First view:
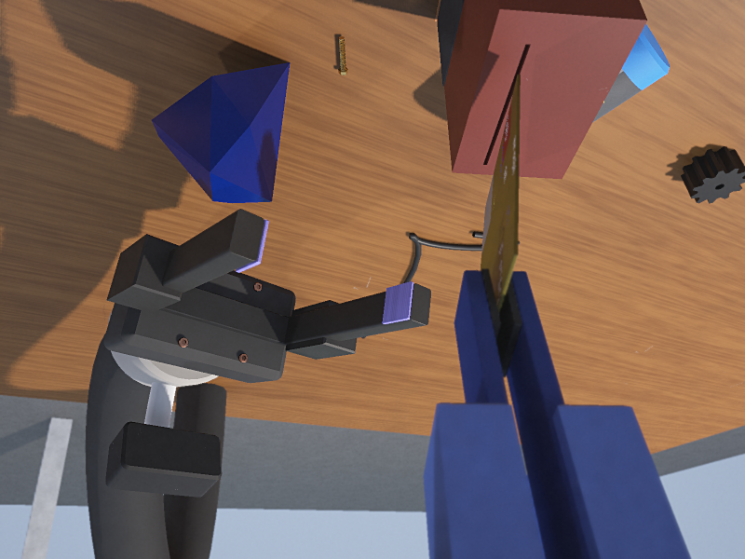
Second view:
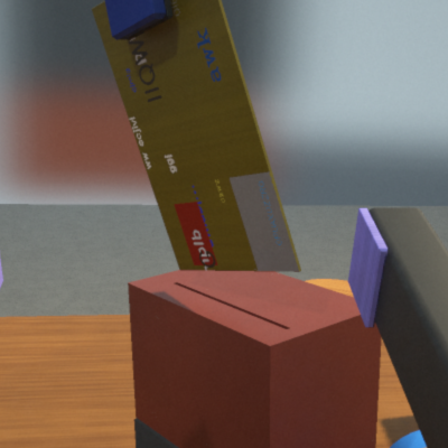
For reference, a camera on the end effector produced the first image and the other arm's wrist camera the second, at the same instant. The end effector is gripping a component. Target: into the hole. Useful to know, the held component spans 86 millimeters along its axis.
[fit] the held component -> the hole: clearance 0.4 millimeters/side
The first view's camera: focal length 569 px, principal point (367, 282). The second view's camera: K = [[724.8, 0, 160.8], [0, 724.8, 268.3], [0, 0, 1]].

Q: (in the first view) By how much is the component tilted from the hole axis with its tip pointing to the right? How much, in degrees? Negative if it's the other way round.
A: 6
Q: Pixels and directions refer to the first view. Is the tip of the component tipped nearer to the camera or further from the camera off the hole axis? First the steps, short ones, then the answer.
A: Tip at (501, 147)
50 mm back along its center line: (496, 239)
If it were straight, that would be at (519, 265)
The difference has a component of 24.1 px nearer to the camera
At about 1.84 px/mm, that's 24.1 / 1.84 = 13.1 mm
Its back end leans asin(13.1 / 50) = 15° that way, so its tip points further from the camera
Answer: further
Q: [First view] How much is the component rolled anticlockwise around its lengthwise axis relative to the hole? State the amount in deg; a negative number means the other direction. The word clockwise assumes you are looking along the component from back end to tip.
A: 3
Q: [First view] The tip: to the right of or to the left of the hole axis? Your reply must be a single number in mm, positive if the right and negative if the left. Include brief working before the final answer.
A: Tip at (501, 147), hole at (504, 111)
Gap along the axis ≈ 12.2 mm
Pushed straight in, it lands at (497, 122)
Its miss has a component of 8.6 px to the left
Scale that way ≈ 2.89 px/mm
Offset = 8.6 / 2.89 = 3.0 mm
Answer: -3.0
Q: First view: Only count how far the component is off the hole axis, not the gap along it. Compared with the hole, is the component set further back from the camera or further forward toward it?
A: Further back
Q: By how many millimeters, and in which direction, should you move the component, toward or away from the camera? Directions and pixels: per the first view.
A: 4.6 mm toward the camera
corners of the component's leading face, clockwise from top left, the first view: (516, 78), (519, 78), (488, 204), (485, 204)
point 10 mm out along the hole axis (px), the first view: (507, 131)
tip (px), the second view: (234, 270)
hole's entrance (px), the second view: (226, 303)
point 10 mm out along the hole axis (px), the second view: (225, 272)
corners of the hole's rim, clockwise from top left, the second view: (174, 283), (178, 282), (288, 327), (284, 328)
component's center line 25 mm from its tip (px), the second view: (209, 191)
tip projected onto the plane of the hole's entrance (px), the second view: (235, 308)
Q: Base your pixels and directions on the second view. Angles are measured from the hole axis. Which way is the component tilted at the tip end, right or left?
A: Right
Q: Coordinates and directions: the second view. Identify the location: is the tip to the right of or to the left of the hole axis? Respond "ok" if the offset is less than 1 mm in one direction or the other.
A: right
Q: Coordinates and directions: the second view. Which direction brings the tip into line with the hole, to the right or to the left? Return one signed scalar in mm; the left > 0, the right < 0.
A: 2.7
